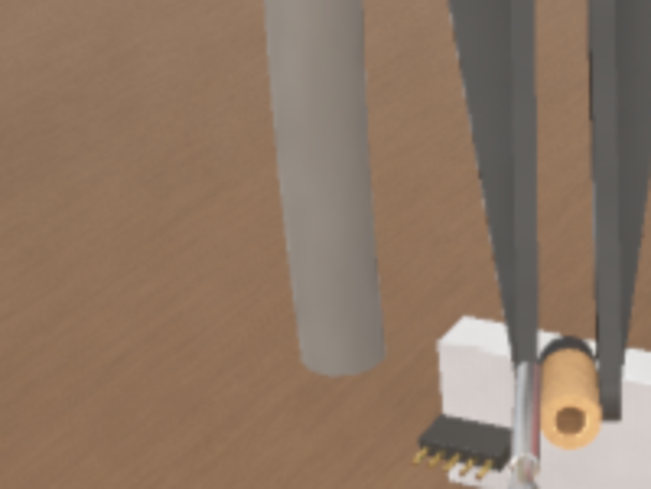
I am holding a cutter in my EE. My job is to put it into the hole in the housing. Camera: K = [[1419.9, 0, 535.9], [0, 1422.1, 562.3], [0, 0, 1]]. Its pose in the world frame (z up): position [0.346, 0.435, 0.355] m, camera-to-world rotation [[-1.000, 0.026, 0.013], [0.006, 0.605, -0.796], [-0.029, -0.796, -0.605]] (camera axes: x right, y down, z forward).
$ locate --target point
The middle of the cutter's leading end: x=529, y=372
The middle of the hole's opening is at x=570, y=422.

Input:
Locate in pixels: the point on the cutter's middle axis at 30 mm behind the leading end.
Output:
x=524, y=465
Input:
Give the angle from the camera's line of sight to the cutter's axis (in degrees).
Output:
25 deg
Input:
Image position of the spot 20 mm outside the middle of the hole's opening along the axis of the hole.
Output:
x=573, y=481
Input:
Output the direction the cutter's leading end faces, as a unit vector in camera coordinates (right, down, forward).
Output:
[0.01, -0.53, 0.85]
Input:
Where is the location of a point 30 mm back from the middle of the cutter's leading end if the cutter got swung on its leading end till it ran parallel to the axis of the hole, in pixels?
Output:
x=528, y=465
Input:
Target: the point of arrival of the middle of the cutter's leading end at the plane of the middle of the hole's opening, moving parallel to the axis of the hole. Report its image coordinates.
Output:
x=529, y=345
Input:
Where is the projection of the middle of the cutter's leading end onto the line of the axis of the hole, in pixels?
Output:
x=571, y=451
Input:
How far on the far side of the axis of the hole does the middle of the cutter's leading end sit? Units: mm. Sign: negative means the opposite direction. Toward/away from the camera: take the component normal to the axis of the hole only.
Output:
-13.9
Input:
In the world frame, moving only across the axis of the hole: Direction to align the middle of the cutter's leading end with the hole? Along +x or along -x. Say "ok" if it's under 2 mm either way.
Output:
-x
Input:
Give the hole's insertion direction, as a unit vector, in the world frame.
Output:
[0.00, -1.00, -0.09]
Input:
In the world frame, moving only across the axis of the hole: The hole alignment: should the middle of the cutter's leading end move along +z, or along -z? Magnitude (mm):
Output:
-z, 13.8 mm
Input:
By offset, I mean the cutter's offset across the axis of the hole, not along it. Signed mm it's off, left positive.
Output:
6.4 mm
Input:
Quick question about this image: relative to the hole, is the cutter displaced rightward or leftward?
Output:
It's displaced leftward.
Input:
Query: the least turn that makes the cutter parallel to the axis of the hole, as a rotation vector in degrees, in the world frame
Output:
[0, 0, 1]
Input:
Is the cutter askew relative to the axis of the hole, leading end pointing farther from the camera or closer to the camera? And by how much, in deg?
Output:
0 deg
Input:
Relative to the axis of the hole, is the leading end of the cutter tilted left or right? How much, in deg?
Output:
Right, 1 deg
